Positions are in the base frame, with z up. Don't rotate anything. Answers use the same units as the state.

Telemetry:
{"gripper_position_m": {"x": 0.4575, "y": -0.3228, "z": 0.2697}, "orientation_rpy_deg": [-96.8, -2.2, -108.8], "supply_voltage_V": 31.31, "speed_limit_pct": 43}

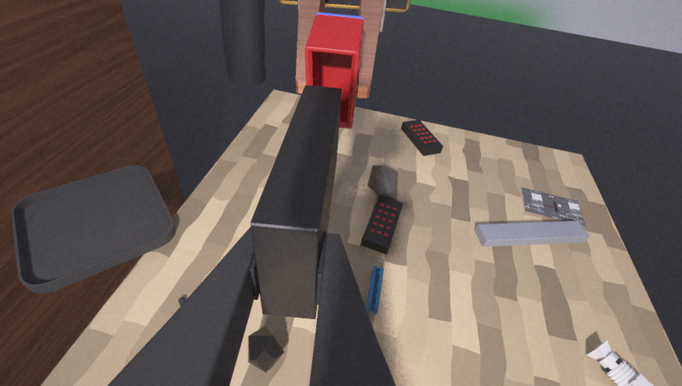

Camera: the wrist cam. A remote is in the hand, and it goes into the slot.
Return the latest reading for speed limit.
43%
